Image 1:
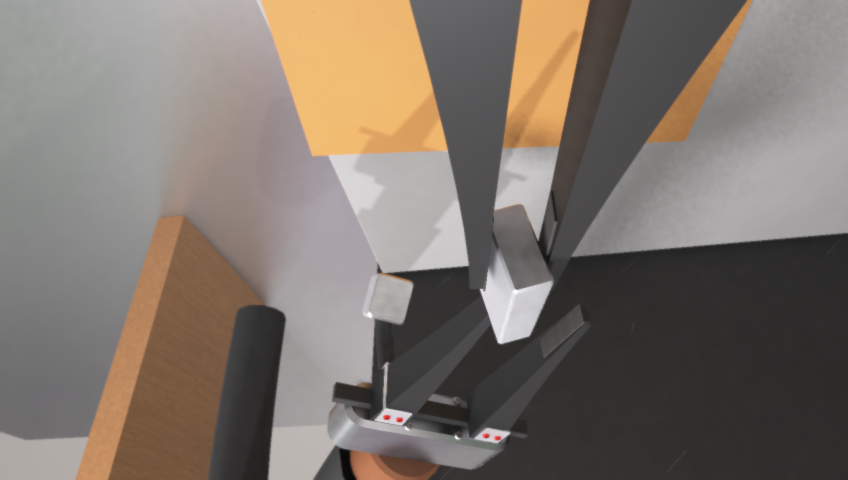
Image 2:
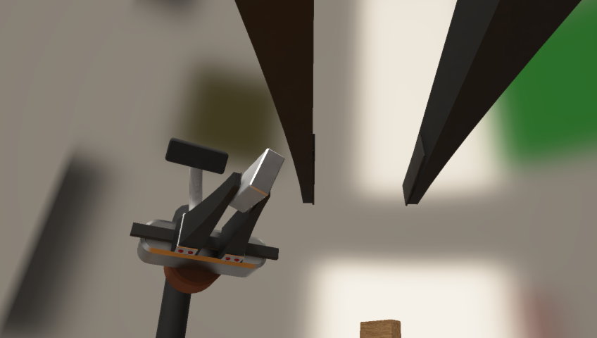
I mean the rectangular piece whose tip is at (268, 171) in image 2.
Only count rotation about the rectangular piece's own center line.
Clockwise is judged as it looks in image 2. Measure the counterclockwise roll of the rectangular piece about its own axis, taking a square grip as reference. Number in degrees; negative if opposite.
-16

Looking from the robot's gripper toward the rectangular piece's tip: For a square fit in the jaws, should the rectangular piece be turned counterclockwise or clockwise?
Clockwise

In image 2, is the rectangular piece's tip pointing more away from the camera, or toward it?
Toward
